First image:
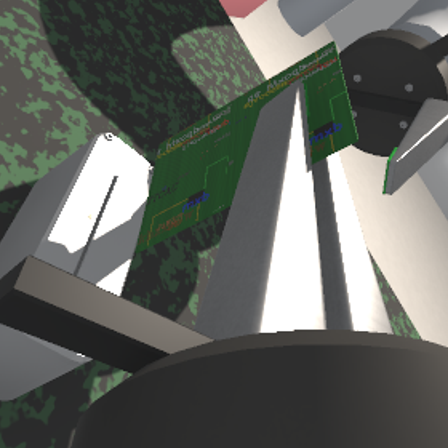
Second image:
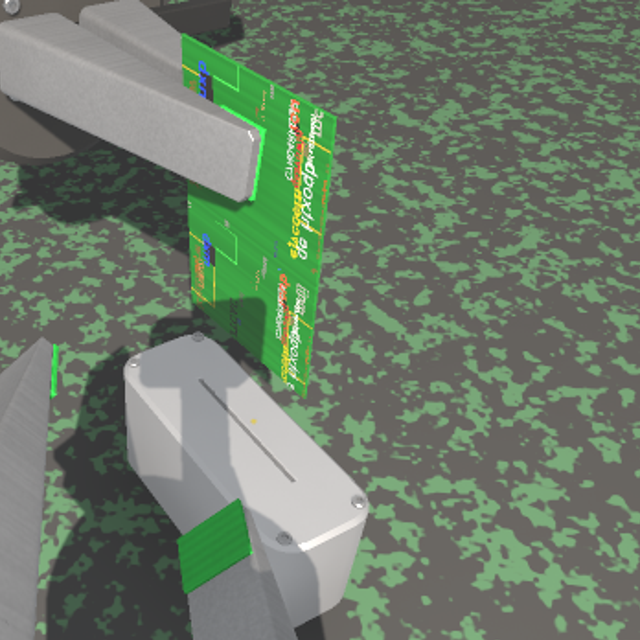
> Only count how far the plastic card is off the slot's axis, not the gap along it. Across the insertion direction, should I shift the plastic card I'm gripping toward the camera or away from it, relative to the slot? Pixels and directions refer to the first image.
I should shift it away from the camera.

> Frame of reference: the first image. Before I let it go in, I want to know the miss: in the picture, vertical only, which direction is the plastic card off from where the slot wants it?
Down

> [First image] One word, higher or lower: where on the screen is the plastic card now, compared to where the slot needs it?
lower

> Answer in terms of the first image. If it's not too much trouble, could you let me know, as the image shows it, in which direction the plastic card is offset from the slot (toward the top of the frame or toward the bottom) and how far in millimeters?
Toward the bottom of the frame, 1.6 mm

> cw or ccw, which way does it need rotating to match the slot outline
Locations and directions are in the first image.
cw

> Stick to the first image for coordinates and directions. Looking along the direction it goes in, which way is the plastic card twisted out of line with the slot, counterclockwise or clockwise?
It's twisted 3.8° counterclockwise out of line.

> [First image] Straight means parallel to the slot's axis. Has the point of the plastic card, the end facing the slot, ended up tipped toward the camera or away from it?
Toward the camera

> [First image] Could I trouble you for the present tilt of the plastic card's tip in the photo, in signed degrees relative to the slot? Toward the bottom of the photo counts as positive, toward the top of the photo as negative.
-3.7°
